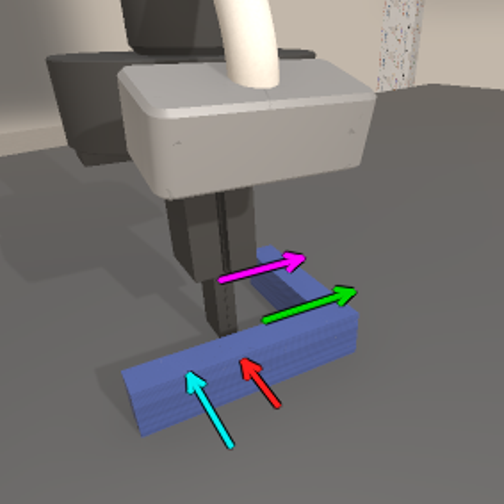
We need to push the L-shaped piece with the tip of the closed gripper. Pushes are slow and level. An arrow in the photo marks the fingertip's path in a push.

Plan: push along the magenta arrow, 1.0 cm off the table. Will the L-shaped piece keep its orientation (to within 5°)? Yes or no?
No
